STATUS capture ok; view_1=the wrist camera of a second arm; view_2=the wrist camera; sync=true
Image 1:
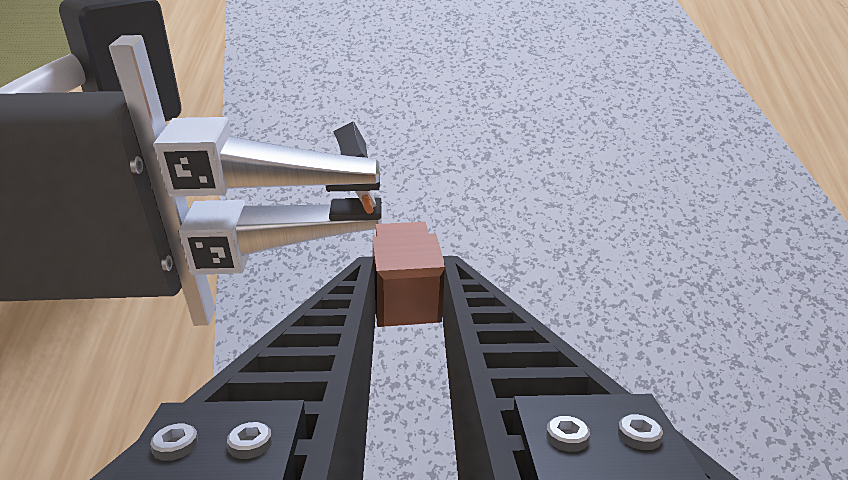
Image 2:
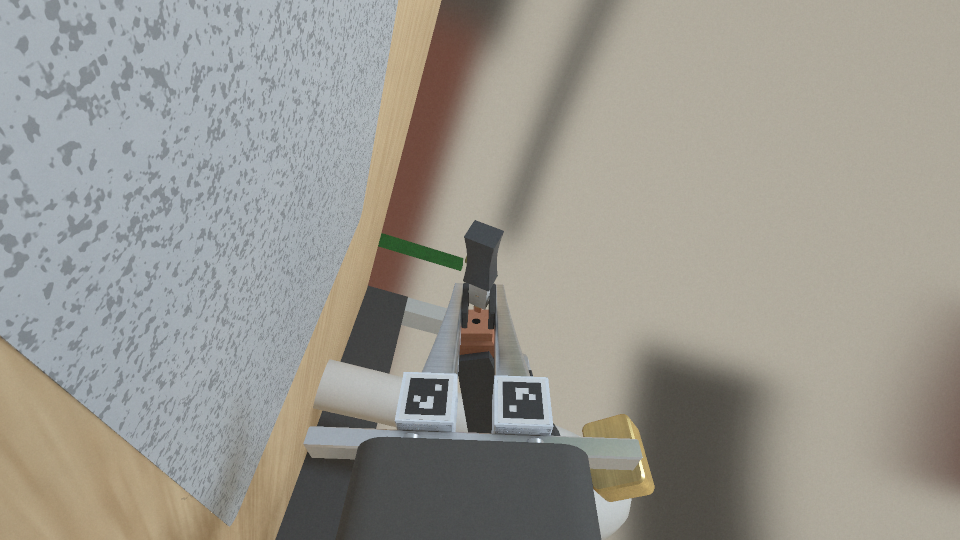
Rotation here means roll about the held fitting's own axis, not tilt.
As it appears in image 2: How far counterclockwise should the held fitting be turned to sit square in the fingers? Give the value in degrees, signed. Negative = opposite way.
23
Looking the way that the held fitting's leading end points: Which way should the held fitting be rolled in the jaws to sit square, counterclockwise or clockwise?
Counterclockwise
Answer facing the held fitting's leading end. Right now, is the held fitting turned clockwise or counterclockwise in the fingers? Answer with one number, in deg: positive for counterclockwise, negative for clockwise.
23
